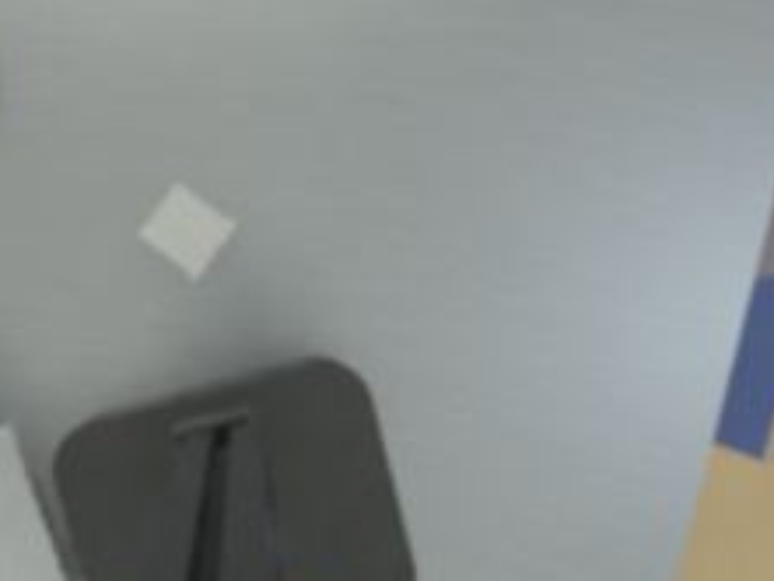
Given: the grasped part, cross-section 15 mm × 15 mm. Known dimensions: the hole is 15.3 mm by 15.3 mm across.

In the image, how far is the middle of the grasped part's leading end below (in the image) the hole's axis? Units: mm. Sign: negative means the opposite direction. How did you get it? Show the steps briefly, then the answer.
Leading end at [229, 465], hole at [220, 461]
Gap along the axis ≈ 15.6 mm
Pushed straight in, it lands at [230, 453]
Its miss has a component of 8.0 px toward the top of the picture
Scale that way ≈ 4.65 px/mm
Offset = 8.0 / 4.65 = 1.7 mm
Answer: -1.7
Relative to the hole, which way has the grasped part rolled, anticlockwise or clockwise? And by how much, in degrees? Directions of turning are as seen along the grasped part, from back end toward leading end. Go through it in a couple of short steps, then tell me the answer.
Across its leading end, its midline runs from [192, 472] to [266, 457]
Matched to the hole, that would run from [192, 474] to [266, 455]
So it's rolled about 4° clockwise
Answer: 4° clockwise
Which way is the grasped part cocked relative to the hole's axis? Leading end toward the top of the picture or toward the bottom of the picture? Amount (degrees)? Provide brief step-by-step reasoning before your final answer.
Leading end at [229, 465]
50 mm back along its center line: [224, 533]
If it were straight, that would be at [223, 516]
The difference has a component of 17.4 px toward the bottom of the picture
At about 6.48 px/mm, that's 17.4 / 6.48 = 2.7 mm
Its back end leans asin(2.7 / 50) = 3° that way, so its leading end points toward the top of the picture
Answer: 3° up
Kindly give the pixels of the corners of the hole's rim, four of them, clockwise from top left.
[176, 436], [246, 417], [264, 486], [195, 504]
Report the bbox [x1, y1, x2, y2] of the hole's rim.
[176, 417, 264, 504]
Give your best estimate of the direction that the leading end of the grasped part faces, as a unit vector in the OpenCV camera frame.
[0.05, -0.19, 0.98]
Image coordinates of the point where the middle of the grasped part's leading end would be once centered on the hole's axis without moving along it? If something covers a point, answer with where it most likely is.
[218, 473]
